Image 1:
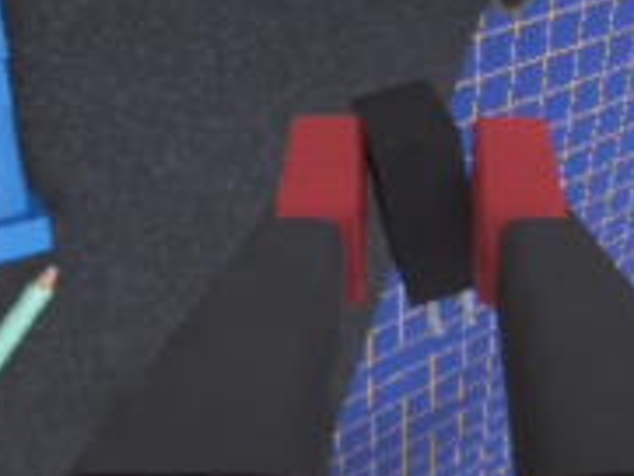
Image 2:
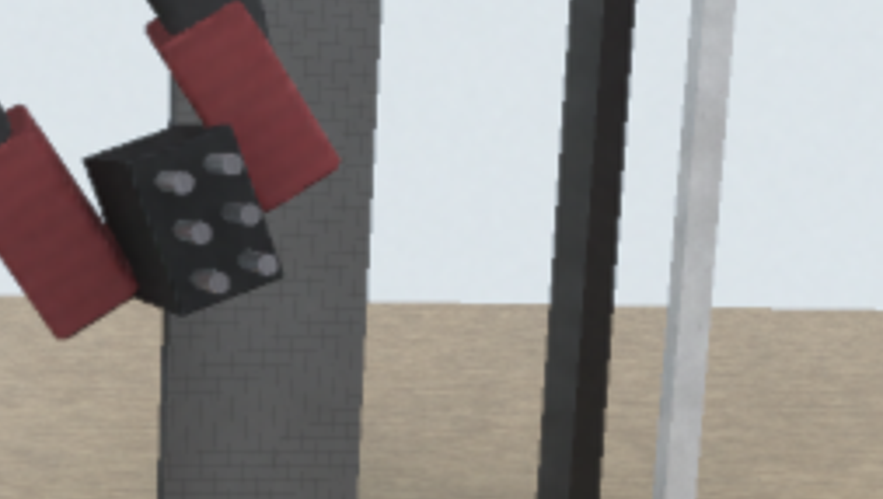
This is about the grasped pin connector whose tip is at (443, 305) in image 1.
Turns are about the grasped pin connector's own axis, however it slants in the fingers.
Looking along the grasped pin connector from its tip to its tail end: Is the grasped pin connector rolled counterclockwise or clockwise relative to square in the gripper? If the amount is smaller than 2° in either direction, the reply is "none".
Clockwise

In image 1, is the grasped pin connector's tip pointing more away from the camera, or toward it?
Away

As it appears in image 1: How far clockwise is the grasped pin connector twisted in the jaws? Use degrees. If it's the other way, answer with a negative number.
-13
